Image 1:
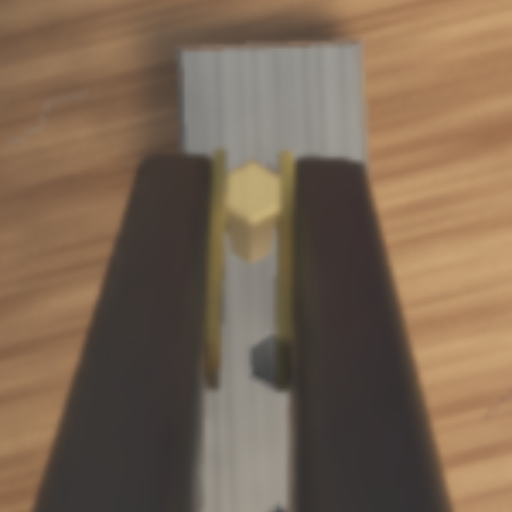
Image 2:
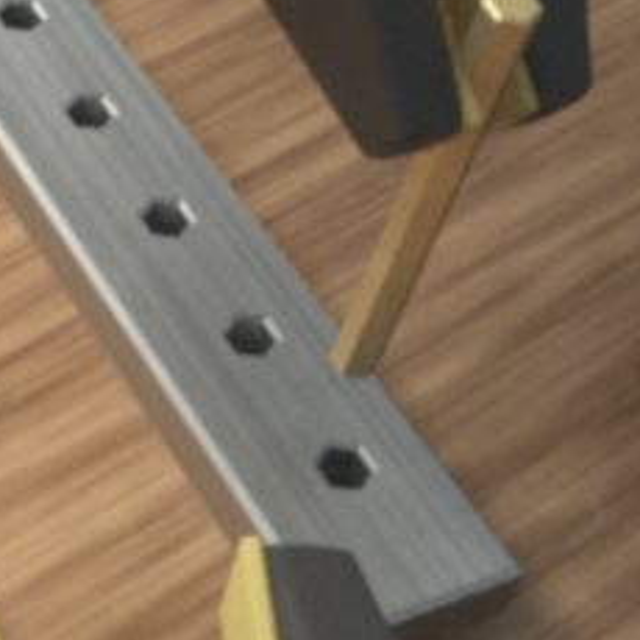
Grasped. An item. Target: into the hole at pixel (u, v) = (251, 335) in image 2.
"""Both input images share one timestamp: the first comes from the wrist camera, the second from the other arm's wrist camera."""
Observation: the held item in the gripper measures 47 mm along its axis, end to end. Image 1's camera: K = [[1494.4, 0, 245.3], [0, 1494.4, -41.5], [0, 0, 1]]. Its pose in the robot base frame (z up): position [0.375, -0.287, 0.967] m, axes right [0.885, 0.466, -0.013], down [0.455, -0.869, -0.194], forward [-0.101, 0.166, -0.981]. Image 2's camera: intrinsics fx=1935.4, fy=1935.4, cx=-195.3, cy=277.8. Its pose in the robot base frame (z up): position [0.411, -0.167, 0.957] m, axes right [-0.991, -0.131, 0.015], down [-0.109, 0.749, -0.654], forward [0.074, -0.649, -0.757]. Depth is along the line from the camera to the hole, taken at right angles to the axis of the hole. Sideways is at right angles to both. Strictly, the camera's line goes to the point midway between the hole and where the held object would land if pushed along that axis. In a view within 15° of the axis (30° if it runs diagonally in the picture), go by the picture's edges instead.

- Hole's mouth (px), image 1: (273, 359)
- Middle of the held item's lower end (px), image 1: (250, 241)
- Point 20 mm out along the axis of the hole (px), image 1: (274, 375)
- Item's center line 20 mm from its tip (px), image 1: (251, 224)
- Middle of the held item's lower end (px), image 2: (353, 362)
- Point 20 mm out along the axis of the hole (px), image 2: (292, 200)
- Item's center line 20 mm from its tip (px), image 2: (412, 230)
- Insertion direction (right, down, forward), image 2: [-0.02, 0.65, 0.76]
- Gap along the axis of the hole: 9.0 mm
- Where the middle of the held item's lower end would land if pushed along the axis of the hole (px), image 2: (332, 419)
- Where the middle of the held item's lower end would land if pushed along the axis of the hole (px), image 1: (251, 242)
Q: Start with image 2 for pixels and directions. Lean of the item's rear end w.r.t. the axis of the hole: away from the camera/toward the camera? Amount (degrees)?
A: 3.1° toward
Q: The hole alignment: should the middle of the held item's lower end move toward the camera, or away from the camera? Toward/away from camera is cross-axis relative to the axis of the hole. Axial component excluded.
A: Away
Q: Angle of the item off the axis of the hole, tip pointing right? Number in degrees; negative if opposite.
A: -2.1
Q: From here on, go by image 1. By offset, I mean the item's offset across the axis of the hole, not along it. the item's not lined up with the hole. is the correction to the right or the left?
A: to the right
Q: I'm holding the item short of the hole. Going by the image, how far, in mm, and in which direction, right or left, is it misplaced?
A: 2.3 mm, left
